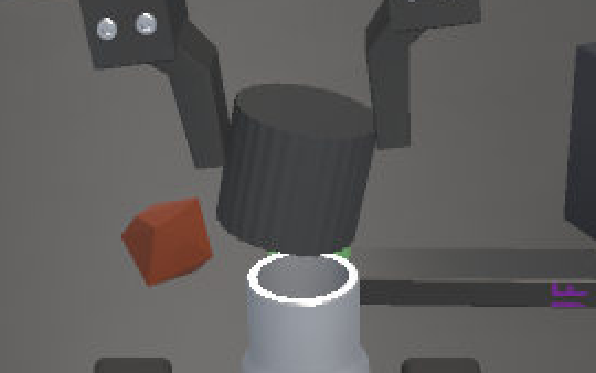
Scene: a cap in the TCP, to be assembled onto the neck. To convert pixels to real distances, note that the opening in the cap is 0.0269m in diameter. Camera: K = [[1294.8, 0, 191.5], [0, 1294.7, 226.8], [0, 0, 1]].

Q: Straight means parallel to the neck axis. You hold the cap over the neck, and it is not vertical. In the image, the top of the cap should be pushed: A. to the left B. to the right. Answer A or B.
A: A
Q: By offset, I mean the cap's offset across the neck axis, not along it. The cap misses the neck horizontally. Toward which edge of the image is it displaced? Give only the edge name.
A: left
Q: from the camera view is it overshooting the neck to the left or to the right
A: to the left
